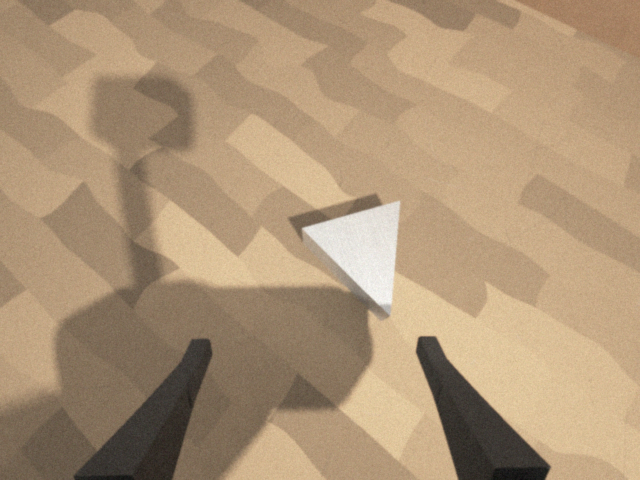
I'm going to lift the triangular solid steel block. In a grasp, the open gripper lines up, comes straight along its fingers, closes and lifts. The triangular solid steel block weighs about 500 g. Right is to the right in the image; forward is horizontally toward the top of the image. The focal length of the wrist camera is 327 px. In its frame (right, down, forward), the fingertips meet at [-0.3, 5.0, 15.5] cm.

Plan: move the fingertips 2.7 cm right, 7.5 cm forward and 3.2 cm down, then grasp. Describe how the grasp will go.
It's held firmly, and lifts cleanly.
